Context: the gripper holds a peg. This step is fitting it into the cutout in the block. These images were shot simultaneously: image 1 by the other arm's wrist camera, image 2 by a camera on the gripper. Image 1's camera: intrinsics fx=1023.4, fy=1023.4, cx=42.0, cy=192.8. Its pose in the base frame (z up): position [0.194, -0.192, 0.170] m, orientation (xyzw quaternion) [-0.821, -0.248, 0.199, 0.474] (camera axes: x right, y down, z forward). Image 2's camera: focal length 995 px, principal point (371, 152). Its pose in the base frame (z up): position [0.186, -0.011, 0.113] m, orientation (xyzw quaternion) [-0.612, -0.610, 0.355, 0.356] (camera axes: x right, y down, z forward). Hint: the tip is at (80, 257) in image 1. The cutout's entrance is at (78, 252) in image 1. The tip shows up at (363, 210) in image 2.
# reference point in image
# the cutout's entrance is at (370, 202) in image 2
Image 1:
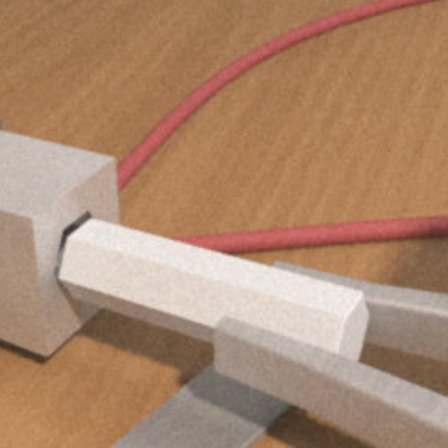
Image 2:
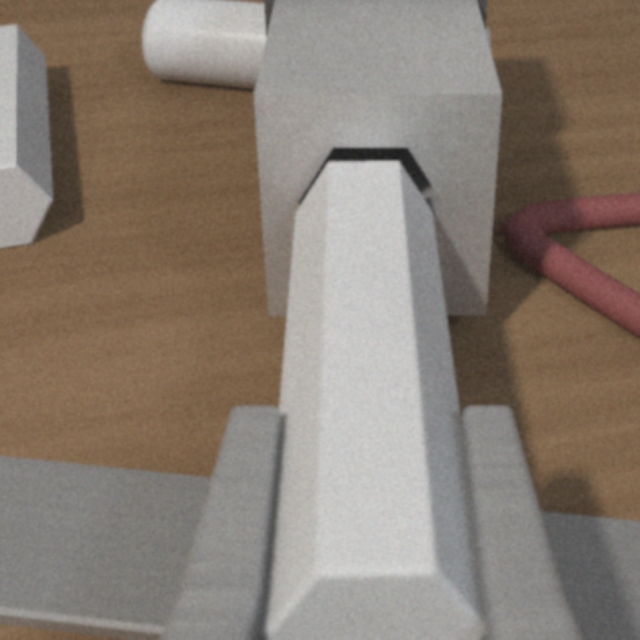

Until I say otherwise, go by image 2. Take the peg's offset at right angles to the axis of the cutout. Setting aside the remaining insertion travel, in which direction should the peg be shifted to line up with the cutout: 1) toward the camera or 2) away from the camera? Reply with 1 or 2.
1
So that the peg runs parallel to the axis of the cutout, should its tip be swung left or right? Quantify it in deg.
1° right
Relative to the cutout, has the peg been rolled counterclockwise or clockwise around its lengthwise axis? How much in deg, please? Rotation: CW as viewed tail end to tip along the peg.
0°
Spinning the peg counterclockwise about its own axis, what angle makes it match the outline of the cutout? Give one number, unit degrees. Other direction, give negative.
0
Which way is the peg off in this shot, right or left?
It's off to the left.
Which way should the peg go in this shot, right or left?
It should go right.
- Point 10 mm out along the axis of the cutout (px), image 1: (110, 262)
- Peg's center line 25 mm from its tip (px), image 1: (163, 282)
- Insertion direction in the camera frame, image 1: [-0.80, -0.22, 0.56]
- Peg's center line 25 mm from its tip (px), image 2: (366, 311)
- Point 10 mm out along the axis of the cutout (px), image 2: (370, 238)
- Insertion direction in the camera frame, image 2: [0.00, -0.49, 0.87]
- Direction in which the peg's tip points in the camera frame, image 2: [-0.02, -0.49, 0.87]
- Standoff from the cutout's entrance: 1 mm
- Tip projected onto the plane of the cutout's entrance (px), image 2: (364, 206)
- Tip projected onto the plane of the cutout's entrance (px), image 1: (76, 256)
